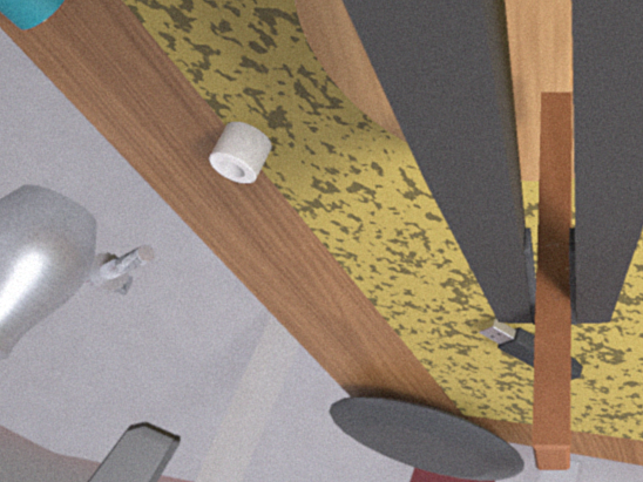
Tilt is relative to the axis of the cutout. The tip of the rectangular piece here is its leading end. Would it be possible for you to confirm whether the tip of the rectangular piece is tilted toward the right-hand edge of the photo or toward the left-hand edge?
It is tilted toward the left-hand edge.
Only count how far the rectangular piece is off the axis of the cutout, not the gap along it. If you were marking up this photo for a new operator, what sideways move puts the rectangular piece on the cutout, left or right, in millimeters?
Right, 2.9 mm
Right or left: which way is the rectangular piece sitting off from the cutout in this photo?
left
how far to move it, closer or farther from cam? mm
closer, 3.3 mm
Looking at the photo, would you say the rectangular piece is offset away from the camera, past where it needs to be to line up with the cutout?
Yes
